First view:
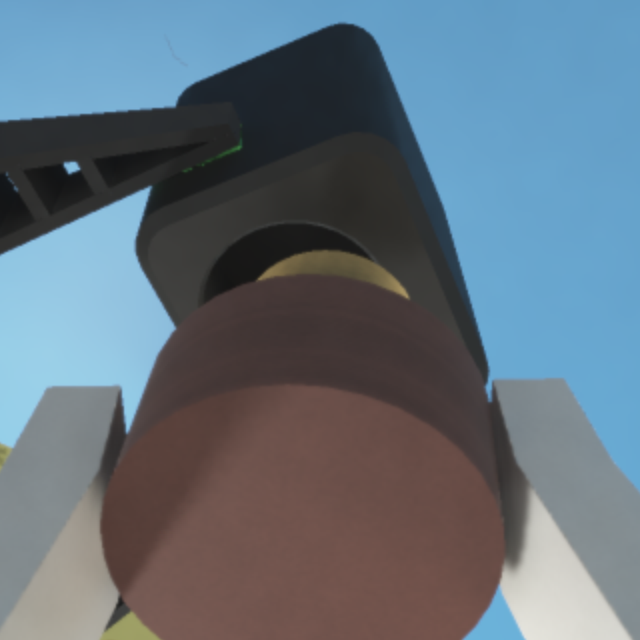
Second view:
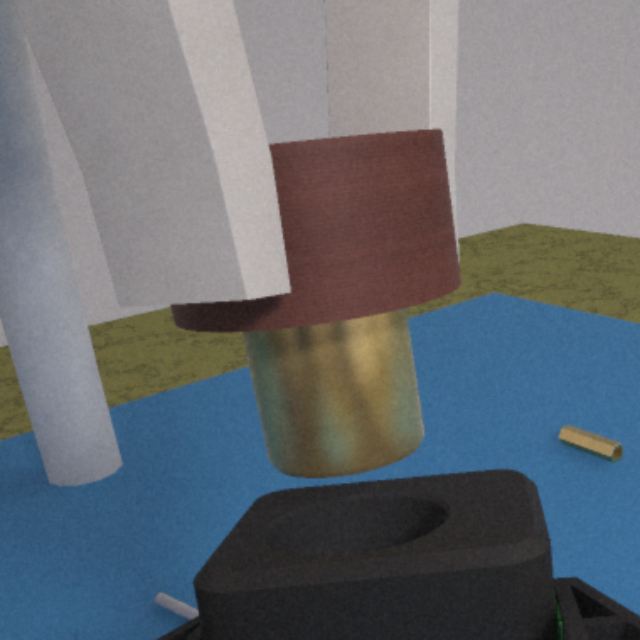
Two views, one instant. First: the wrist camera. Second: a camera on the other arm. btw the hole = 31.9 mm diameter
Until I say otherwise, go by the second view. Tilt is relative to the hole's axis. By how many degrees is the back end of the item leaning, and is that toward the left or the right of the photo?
2°, toward the left.

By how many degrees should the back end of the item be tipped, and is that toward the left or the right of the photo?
2°, toward the right.

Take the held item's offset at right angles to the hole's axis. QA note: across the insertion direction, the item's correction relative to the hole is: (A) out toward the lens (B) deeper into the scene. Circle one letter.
A

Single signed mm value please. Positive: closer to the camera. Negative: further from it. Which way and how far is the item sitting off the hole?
-7

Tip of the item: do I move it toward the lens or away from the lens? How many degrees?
Toward the lens, 5°

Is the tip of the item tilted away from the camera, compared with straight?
Yes
